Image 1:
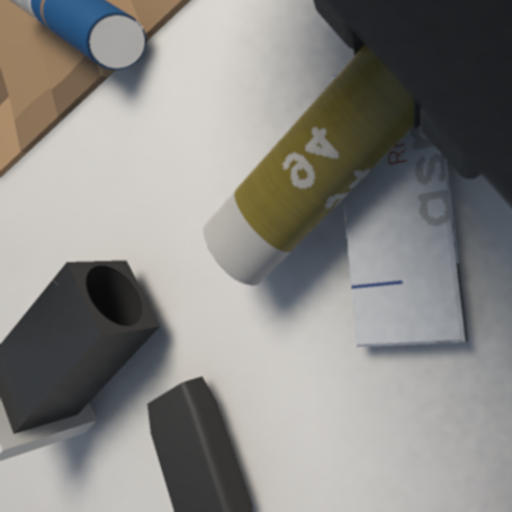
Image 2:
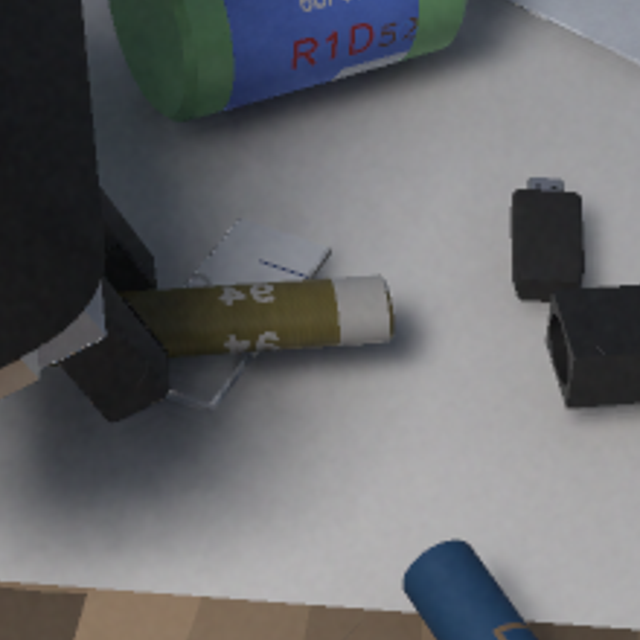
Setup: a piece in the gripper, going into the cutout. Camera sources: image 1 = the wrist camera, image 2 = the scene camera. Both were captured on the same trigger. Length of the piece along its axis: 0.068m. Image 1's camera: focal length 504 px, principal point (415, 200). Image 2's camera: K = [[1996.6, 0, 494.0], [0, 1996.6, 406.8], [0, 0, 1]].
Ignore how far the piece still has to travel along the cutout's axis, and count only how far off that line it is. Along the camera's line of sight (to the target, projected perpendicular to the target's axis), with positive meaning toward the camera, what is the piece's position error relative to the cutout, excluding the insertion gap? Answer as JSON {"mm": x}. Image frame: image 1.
{"mm": 9.0}
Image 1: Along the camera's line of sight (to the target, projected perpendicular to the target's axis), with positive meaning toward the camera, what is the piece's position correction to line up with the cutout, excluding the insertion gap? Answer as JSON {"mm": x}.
{"mm": -9.0}
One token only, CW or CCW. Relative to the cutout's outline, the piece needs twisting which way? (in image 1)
CW
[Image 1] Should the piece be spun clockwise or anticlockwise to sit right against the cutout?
clockwise
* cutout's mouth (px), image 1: (114, 294)
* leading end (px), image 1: (230, 255)
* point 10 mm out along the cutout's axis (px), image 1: (139, 266)
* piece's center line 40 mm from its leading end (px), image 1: (368, 107)
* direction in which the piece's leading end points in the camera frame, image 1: [-0.70, 0.67, 0.26]
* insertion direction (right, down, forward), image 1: [-0.70, 0.67, 0.26]
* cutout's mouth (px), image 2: (559, 349)
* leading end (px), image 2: (388, 308)
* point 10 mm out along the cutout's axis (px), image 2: (509, 353)
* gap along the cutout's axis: 31.6 mm
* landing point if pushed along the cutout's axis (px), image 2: (543, 297)
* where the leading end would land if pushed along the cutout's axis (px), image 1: (140, 351)
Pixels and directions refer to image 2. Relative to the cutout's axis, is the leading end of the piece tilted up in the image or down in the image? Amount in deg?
0.0 degrees
